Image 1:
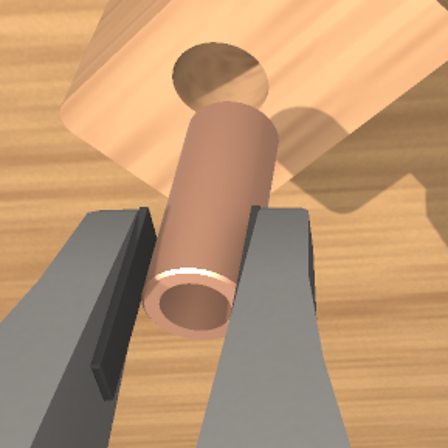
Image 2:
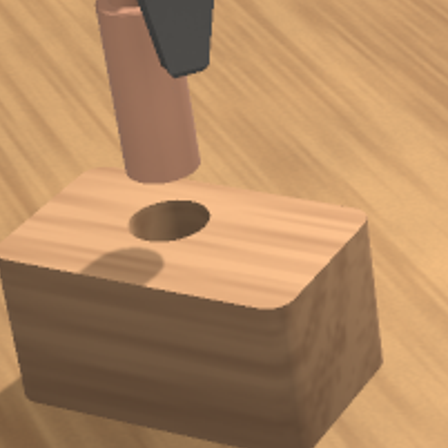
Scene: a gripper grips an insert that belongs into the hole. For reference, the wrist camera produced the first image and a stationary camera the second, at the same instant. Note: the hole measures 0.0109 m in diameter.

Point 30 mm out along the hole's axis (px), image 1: (170, 275)
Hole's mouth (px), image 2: (168, 220)
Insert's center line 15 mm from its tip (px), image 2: (145, 61)
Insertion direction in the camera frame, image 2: [0.07, 0.87, 0.50]
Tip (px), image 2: (163, 165)
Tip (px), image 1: (233, 137)
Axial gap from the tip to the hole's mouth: 9.7 mm
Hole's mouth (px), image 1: (220, 82)
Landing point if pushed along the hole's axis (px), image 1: (245, 83)
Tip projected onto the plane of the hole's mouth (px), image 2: (173, 230)
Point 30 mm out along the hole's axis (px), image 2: (135, 14)
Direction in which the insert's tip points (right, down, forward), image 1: [0.00, -0.68, 0.74]
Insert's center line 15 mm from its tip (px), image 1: (211, 237)
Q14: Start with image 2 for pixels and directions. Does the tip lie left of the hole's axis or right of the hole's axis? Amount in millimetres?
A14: 0.4 mm right
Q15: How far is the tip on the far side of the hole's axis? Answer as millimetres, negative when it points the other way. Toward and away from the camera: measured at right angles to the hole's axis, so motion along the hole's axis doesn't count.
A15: -2.8
